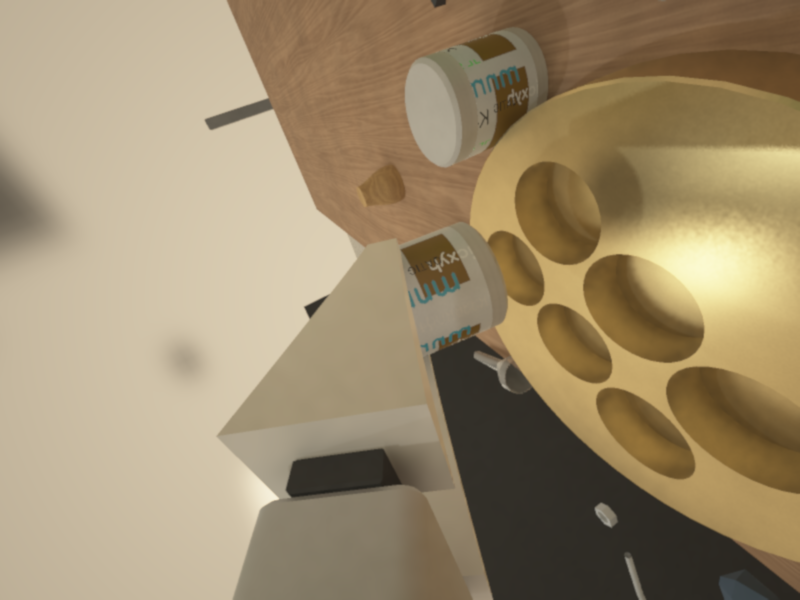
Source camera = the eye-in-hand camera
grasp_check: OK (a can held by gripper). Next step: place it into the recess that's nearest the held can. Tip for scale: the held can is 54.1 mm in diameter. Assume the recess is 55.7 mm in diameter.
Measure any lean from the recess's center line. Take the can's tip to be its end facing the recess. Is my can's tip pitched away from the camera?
No.
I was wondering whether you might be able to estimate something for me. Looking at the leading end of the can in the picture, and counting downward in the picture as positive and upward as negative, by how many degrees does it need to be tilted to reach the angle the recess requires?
-6°
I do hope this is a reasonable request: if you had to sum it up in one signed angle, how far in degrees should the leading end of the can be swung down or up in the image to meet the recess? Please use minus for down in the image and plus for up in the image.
+6°
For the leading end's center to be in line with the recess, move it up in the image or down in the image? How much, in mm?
Up, 8.2 mm
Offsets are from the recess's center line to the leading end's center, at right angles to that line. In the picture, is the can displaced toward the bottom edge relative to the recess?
Yes
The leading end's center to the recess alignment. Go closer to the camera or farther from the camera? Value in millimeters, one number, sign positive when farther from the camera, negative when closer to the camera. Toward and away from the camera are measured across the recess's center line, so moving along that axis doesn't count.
-5.6
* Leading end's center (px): (480, 272)
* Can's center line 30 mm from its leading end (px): (425, 295)
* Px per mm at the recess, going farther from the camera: 1.4
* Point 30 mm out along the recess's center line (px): (506, 240)
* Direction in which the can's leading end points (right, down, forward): [0.92, -0.37, 0.10]
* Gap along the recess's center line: 47.9 mm
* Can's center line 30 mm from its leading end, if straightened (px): (429, 299)
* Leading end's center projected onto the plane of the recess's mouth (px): (553, 233)
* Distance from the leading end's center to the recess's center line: 10.0 mm
